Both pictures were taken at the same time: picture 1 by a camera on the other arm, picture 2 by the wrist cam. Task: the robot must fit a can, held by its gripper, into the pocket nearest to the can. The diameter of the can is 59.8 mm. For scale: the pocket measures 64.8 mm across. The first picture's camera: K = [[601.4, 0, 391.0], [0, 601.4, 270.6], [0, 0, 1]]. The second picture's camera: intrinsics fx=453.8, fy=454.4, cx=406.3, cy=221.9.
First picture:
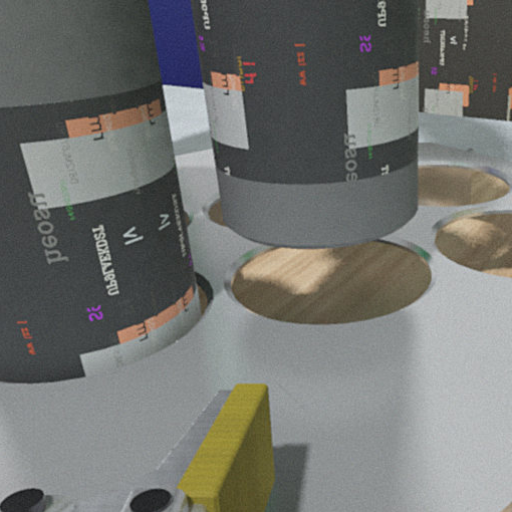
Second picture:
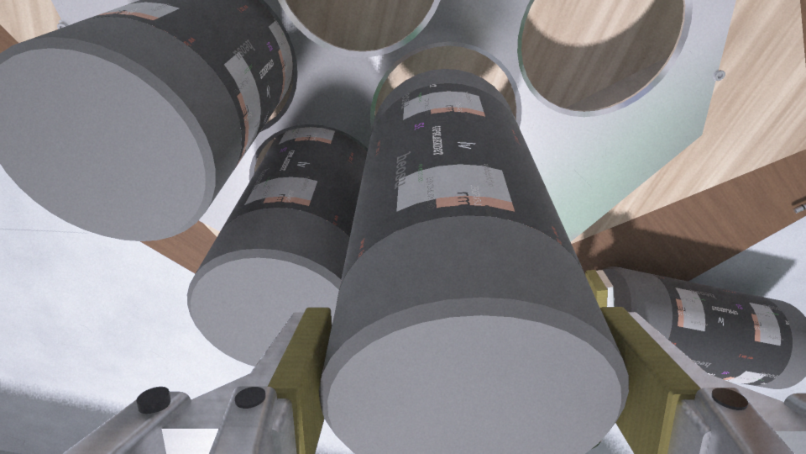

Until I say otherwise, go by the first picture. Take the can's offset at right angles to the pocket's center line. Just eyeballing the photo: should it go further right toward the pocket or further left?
It should go further right.
